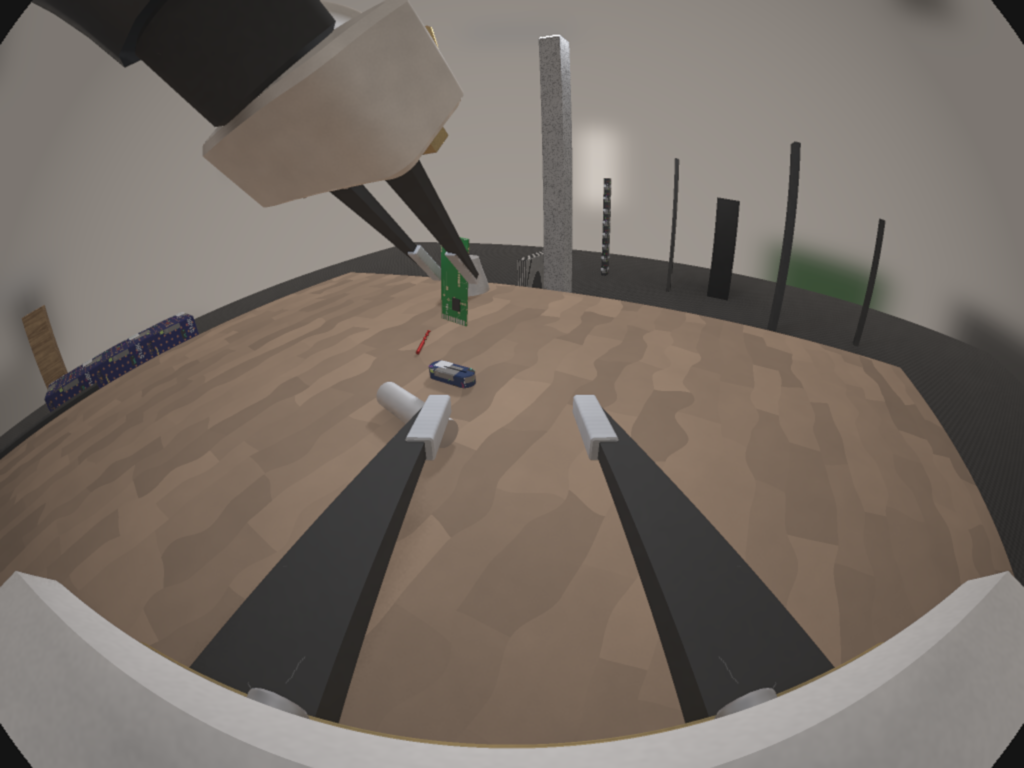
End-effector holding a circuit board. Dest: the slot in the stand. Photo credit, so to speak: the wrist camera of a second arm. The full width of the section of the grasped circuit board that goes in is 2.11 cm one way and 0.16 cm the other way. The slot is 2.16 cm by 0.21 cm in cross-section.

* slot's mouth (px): (454, 369)
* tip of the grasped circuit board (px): (454, 322)
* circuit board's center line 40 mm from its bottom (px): (454, 267)
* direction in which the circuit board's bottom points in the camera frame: [-0.07, 0.79, 0.60]
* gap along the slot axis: 37.6 mm
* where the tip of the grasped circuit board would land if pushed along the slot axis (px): (459, 370)
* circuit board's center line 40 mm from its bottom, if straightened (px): (449, 265)
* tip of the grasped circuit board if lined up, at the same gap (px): (449, 321)
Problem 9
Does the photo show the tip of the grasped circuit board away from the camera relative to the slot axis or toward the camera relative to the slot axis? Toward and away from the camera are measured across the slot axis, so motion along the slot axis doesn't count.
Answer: toward
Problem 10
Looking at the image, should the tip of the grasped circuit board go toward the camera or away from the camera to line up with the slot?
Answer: away
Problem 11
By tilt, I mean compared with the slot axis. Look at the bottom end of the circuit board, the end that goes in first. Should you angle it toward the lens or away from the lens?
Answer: toward
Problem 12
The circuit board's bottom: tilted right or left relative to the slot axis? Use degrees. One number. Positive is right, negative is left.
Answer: -5
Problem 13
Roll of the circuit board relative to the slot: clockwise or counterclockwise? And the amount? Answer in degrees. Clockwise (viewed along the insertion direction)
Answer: counterclockwise, 2 degrees
